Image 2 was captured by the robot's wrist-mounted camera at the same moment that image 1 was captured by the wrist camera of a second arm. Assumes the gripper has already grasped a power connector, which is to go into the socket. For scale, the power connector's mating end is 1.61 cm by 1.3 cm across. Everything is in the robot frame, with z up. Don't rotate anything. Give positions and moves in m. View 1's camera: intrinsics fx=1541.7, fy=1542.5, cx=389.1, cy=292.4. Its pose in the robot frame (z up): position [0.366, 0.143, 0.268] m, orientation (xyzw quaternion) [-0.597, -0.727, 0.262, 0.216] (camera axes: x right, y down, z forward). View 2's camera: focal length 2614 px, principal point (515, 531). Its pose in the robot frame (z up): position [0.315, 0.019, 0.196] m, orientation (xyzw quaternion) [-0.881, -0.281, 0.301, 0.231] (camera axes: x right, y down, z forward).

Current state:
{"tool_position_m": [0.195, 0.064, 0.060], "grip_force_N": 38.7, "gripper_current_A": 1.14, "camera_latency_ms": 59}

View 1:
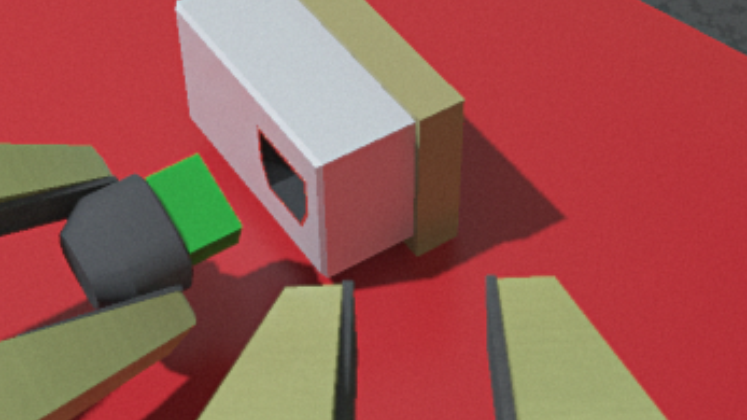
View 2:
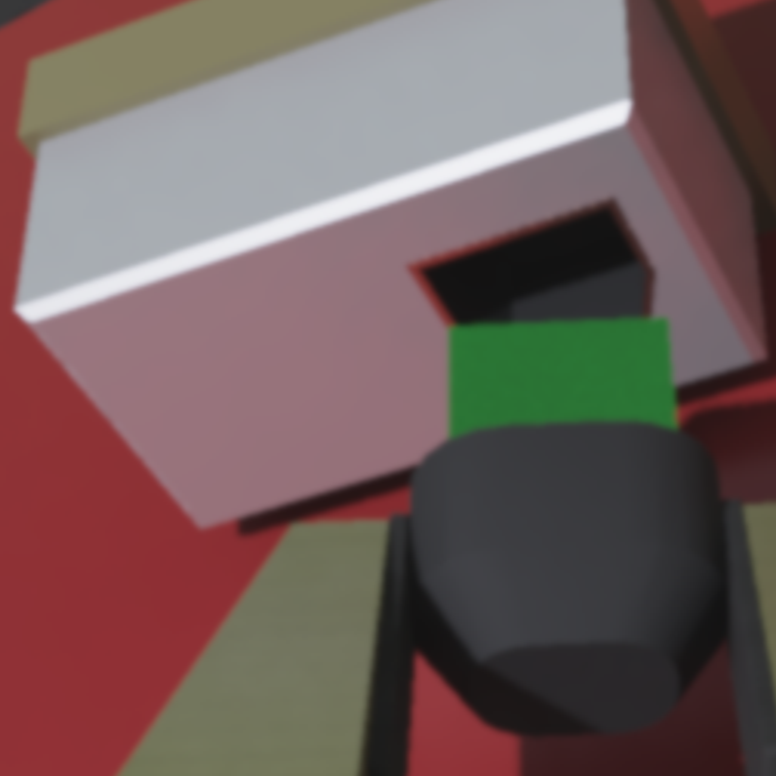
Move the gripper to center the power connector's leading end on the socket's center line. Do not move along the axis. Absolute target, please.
[0.193, 0.062, 0.054]
